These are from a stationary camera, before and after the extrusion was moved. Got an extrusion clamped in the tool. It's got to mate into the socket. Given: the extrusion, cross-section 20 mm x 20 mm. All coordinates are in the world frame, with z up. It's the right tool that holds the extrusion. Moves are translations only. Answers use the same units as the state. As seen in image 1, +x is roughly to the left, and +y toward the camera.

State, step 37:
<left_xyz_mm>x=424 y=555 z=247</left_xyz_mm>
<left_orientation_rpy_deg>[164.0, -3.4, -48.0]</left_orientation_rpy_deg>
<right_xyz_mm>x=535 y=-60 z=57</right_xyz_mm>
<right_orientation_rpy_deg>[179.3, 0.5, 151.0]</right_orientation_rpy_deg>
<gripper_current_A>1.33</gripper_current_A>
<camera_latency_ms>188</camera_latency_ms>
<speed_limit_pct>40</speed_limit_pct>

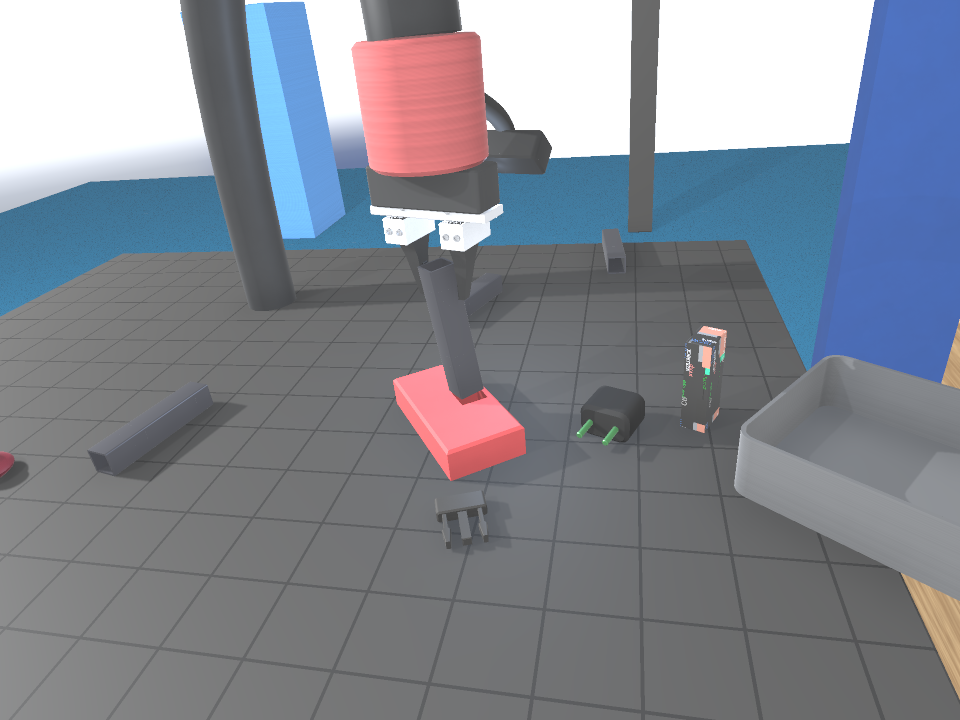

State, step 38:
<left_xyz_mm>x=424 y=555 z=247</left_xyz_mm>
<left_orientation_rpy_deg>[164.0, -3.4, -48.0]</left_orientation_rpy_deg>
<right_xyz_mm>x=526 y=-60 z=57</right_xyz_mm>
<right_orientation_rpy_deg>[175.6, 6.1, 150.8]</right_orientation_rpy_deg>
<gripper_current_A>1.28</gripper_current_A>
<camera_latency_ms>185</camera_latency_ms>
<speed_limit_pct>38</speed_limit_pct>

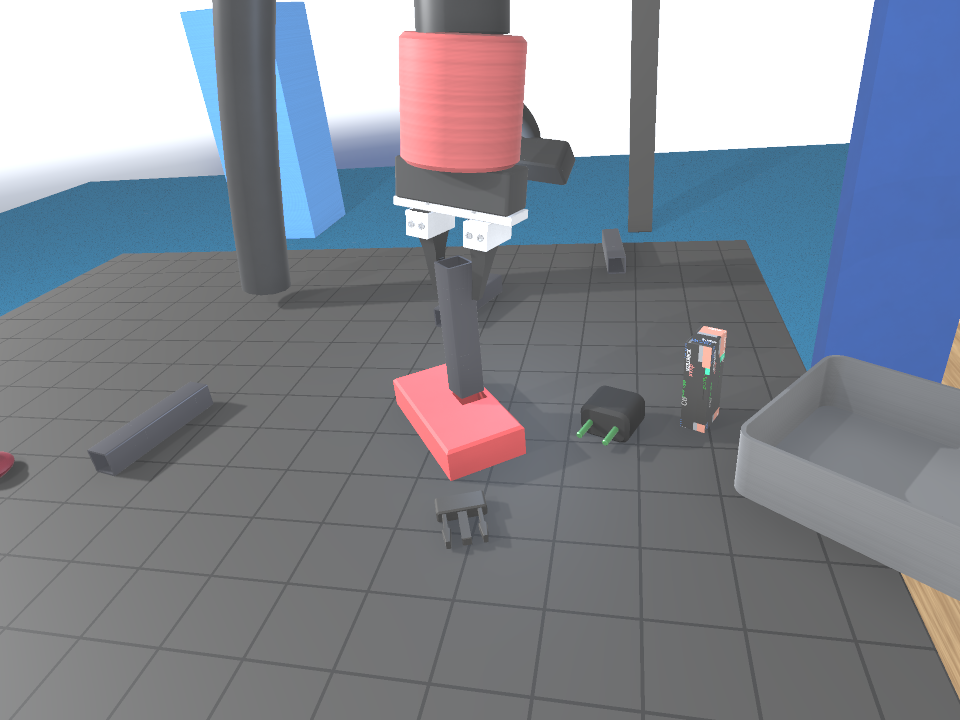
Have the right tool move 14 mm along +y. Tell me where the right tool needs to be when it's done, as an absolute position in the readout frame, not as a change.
x=526 y=-46 z=57
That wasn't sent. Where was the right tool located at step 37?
x=535 y=-60 z=57
